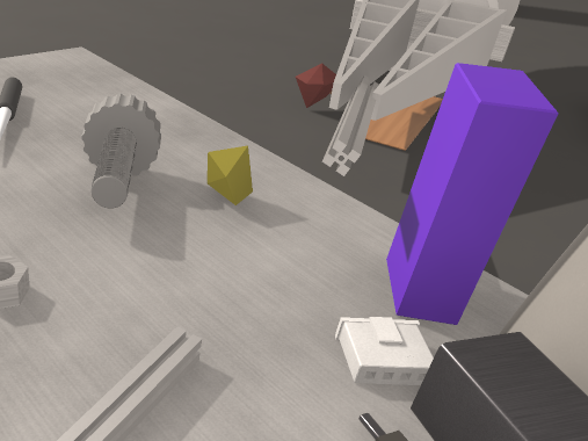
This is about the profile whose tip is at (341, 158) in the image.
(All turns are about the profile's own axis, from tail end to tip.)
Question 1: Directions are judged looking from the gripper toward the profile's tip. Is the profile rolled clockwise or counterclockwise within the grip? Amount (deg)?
21° counterclockwise
